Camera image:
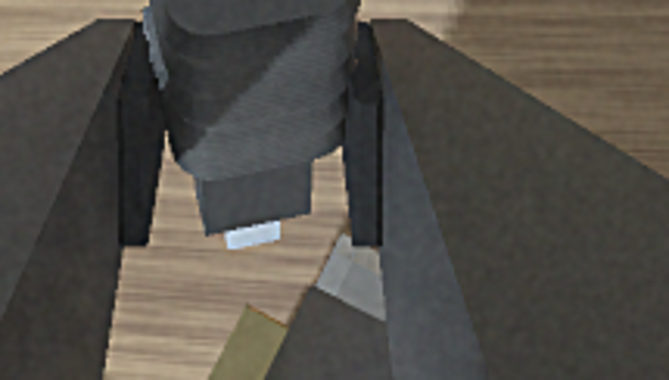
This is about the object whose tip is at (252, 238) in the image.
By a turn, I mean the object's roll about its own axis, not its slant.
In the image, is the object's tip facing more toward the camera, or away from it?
away

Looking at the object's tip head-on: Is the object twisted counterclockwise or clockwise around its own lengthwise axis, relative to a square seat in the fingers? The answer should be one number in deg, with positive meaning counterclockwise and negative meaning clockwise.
-13
